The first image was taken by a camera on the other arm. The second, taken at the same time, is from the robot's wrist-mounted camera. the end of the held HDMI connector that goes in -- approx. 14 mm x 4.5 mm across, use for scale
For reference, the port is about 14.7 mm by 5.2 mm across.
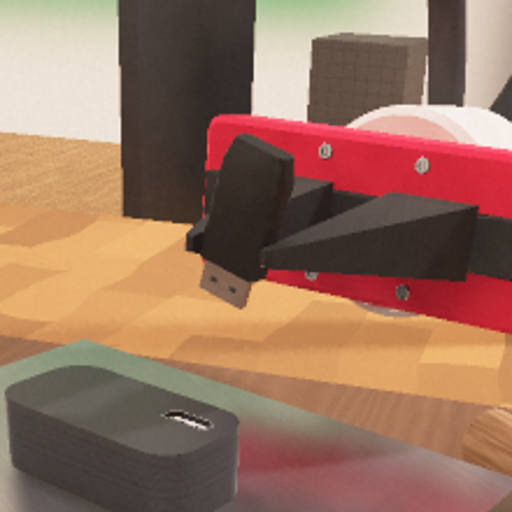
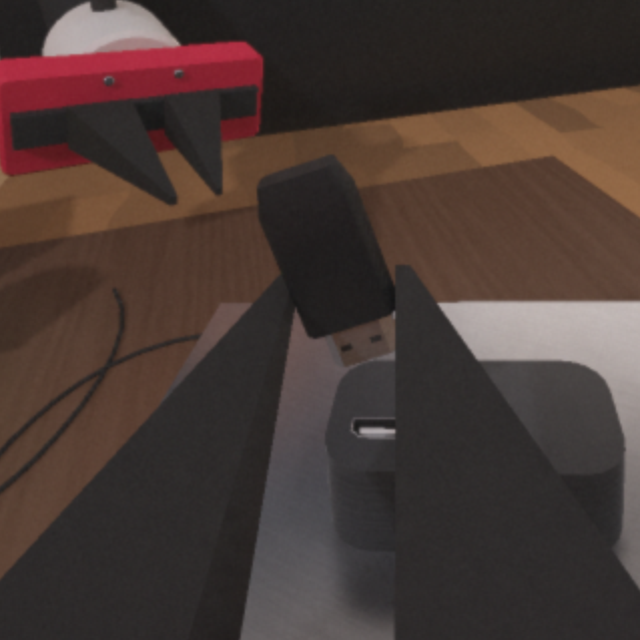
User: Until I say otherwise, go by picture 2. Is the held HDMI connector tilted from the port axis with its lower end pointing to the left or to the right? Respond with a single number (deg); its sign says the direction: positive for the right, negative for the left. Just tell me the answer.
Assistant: 16
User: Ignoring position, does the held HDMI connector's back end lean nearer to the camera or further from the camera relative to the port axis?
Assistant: Further
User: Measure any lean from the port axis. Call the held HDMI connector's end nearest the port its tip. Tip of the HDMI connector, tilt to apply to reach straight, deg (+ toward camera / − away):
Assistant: -2°
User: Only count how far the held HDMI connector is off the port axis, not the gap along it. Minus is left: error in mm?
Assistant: -2.0 mm
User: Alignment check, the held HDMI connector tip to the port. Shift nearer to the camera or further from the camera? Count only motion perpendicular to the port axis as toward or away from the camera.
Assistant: Further
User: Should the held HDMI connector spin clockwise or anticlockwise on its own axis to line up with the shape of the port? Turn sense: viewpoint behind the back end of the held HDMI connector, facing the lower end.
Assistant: Clockwise
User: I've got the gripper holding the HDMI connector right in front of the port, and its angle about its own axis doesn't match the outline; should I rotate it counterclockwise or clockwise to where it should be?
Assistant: Rotate it 6° clockwise.
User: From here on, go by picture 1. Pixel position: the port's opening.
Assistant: [189, 419]
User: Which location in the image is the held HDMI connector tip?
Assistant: [223, 296]
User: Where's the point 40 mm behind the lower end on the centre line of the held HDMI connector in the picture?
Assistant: [263, 152]
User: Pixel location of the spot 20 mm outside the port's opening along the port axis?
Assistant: [190, 350]
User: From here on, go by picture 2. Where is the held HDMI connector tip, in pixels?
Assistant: [368, 353]
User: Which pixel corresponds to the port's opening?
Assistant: [383, 428]
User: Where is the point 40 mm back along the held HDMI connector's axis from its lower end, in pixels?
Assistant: [298, 178]
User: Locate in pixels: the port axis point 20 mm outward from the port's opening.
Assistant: [378, 354]
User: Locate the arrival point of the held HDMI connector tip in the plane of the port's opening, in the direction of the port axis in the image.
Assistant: [378, 481]
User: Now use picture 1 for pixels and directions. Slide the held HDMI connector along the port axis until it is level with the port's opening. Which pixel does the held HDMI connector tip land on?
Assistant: [220, 403]
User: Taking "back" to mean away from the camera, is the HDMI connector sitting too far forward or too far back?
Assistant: too far back
